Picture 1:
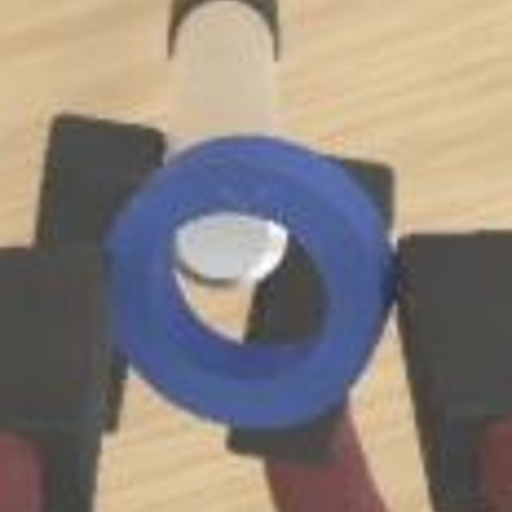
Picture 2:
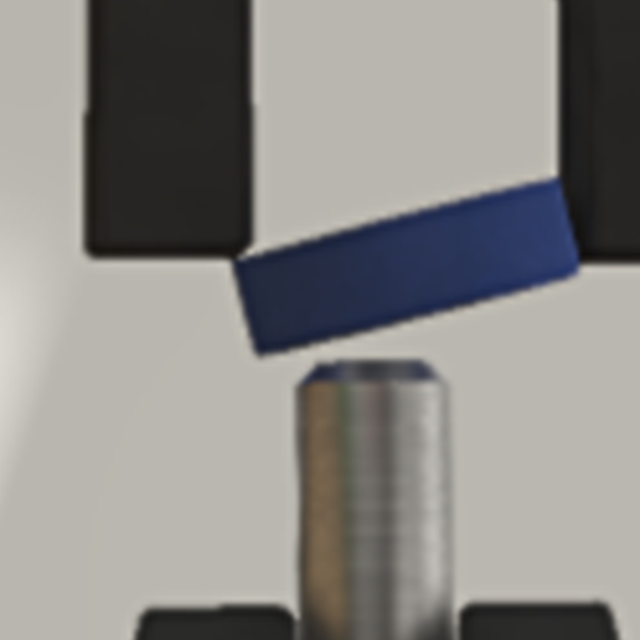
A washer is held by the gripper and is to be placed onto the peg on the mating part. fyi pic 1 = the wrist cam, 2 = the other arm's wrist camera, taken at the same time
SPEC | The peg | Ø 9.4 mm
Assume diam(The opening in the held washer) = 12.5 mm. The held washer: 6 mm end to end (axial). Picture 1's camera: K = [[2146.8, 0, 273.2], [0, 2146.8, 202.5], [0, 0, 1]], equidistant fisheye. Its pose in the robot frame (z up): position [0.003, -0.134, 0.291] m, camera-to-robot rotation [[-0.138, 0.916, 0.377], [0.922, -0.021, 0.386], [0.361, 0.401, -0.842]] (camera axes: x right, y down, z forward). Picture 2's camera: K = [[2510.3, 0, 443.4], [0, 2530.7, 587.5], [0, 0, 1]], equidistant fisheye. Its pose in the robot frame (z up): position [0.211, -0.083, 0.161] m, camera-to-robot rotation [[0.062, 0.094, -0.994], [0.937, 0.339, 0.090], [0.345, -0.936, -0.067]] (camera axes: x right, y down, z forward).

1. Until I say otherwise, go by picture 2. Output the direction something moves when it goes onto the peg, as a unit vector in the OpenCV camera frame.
[0.01, 1.00, 0.03]
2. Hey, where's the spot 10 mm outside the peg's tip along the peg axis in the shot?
(370, 192)
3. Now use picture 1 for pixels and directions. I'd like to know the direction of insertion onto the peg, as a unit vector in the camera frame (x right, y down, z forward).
[-0.02, -0.32, 0.95]
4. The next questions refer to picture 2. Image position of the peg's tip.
(372, 362)
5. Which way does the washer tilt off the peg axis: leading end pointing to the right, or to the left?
right
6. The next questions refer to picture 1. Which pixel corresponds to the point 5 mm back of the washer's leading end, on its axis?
(241, 294)
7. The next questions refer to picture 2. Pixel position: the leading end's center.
(418, 316)
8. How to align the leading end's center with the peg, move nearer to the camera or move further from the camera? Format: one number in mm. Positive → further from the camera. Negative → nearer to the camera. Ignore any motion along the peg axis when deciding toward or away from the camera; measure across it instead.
0.9
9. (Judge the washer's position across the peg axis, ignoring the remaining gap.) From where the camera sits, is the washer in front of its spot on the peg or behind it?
in front
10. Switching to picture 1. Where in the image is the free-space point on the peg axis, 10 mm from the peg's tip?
(222, 285)
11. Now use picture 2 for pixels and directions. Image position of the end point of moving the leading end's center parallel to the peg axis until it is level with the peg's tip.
(419, 361)
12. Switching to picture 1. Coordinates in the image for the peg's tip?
(222, 235)
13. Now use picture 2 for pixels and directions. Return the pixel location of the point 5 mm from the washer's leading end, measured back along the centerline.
(397, 233)
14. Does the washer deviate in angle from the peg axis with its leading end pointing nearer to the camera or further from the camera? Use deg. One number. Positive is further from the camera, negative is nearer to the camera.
5.5
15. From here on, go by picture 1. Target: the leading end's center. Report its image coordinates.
(258, 265)
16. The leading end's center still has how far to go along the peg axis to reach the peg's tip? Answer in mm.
2.6 mm
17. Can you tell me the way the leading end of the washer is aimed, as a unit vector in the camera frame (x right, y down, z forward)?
[0.23, -0.36, 0.90]
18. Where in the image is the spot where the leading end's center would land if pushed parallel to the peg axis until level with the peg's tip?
(258, 253)
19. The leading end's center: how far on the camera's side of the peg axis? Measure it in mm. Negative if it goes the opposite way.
-1.4
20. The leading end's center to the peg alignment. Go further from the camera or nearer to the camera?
nearer
